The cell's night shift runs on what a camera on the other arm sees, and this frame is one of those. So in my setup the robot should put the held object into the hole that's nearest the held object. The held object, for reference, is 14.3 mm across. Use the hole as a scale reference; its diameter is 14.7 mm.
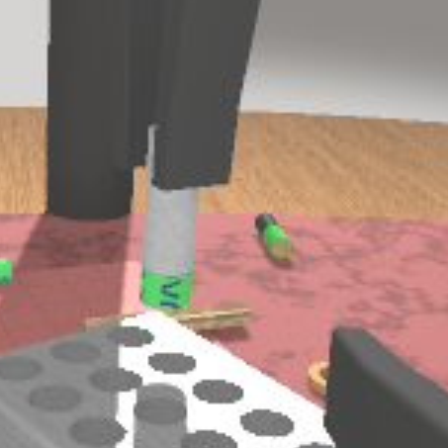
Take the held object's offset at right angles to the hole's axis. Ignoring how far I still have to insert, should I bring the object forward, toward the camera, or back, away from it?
I should bring it forward.
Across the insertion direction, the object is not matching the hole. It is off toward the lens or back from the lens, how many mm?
Back from the lens, 4.5 mm.
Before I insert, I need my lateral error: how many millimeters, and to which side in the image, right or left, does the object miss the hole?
3.4 mm, left
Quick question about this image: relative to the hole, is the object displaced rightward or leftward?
It's displaced leftward.
